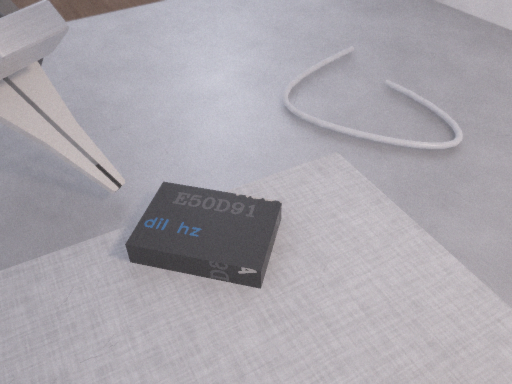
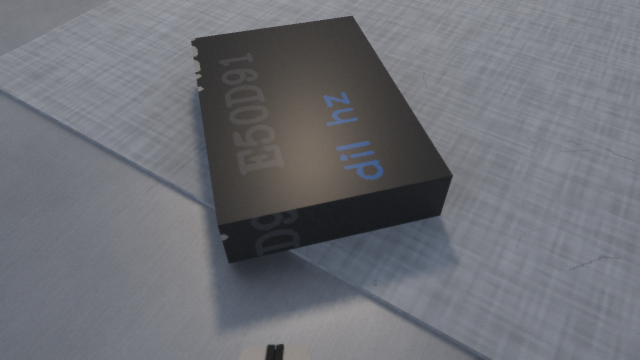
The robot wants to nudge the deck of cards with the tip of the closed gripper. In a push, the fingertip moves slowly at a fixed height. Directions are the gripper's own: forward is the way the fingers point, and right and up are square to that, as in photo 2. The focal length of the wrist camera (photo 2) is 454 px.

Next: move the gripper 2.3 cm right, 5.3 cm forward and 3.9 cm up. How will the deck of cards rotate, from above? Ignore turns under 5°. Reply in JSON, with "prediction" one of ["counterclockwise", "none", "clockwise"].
{"prediction": "counterclockwise"}

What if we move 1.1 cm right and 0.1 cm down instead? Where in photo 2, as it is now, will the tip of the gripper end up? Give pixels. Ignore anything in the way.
[322, 357]

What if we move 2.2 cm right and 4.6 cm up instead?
[369, 159]
